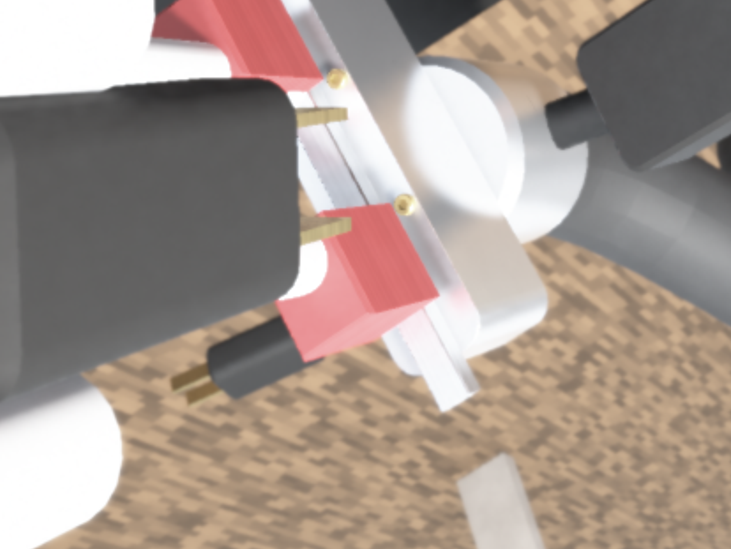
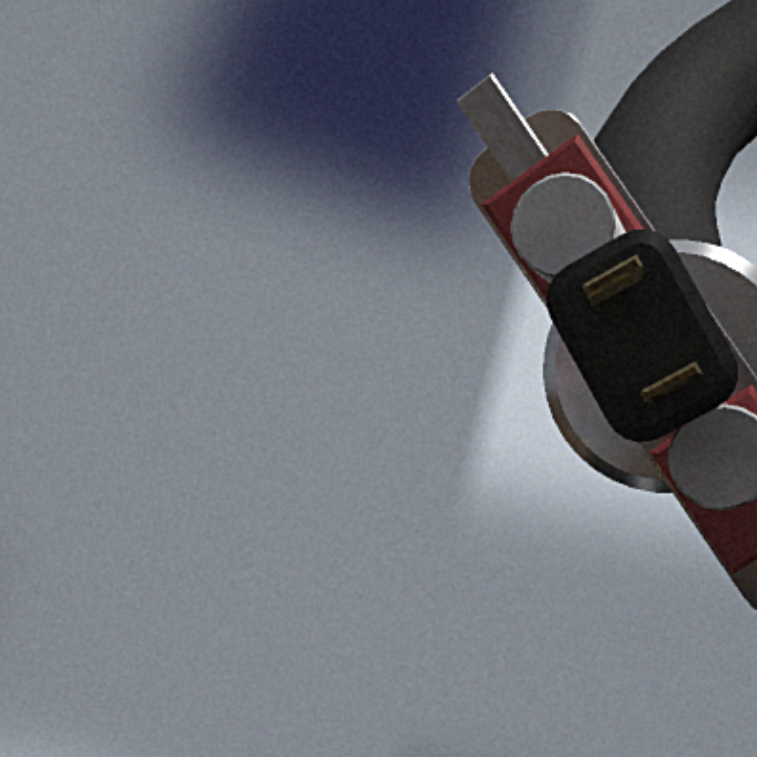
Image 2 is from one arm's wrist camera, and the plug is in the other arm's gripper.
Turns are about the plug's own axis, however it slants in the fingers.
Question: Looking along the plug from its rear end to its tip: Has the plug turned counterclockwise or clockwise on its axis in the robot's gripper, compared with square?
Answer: counterclockwise
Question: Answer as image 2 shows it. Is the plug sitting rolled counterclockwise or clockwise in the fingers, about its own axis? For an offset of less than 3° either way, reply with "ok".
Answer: clockwise
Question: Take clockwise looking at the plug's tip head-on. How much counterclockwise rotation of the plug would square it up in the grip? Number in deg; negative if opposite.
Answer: 5.4
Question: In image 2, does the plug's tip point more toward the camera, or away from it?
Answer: toward
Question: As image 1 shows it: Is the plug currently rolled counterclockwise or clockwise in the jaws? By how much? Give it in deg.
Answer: 5.4° counterclockwise
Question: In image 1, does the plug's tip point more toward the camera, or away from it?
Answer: away
